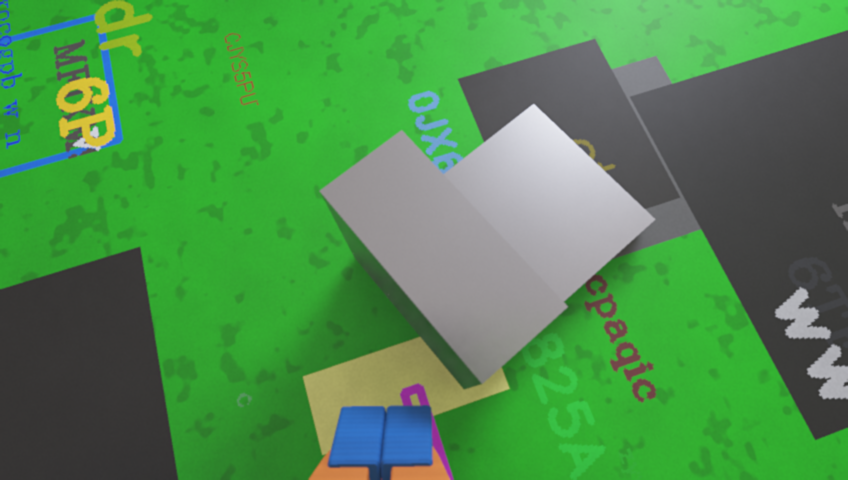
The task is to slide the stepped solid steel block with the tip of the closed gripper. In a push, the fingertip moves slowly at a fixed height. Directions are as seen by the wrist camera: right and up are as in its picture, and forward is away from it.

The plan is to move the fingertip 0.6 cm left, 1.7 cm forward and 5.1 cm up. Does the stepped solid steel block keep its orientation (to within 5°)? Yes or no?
No

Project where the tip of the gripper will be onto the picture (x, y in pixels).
(369, 204)

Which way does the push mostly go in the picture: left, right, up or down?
up
